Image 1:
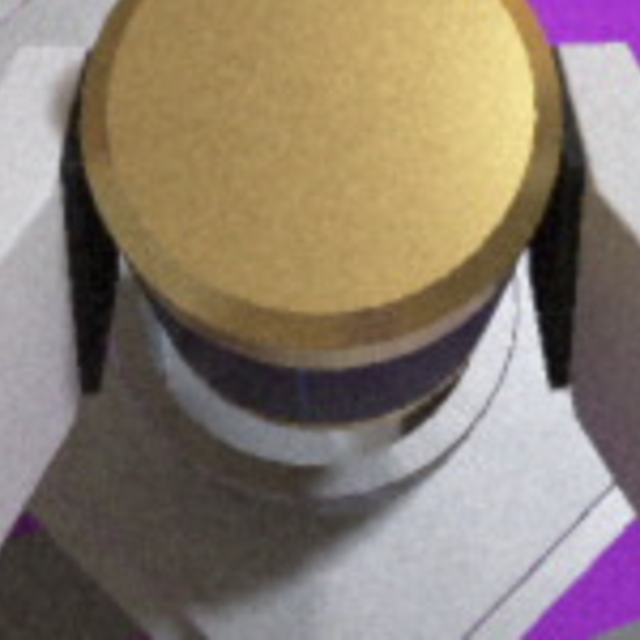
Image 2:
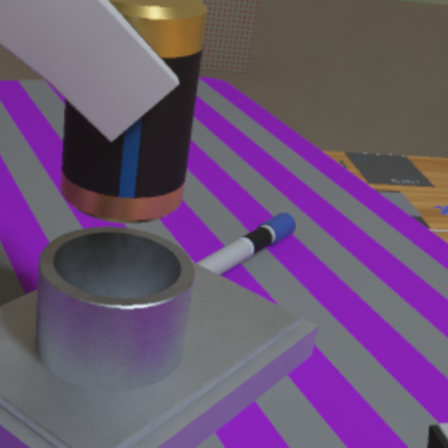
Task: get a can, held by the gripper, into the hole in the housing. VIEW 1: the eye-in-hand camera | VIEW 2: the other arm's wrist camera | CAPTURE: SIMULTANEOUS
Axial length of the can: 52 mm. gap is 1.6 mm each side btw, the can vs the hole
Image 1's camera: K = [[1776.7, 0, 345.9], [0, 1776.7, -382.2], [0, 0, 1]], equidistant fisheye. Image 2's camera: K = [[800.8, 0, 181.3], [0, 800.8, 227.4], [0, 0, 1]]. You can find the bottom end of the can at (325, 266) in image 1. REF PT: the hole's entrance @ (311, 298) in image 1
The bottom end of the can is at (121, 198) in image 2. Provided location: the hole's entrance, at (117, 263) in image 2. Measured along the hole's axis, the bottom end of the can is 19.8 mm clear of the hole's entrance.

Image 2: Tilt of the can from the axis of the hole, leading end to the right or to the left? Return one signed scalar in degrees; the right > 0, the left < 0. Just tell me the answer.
0.0
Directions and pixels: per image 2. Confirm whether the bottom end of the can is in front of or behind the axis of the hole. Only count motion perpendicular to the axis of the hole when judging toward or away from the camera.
in front
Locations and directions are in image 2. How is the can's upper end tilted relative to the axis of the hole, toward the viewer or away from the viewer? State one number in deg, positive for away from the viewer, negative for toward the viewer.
+0.3
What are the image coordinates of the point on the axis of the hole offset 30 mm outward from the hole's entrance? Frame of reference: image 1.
(309, 235)
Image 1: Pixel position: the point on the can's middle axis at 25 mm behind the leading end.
(323, 202)
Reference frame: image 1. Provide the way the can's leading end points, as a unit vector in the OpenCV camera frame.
[0.00, 0.54, 0.84]
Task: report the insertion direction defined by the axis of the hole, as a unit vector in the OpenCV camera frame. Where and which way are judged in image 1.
[-0.01, 0.54, 0.84]
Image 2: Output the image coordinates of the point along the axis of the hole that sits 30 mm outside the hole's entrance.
(127, 159)
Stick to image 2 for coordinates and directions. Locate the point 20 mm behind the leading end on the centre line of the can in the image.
(128, 124)
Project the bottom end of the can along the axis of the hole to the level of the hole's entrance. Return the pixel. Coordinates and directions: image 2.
(115, 265)
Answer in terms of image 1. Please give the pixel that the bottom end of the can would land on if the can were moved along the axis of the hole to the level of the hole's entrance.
(325, 305)
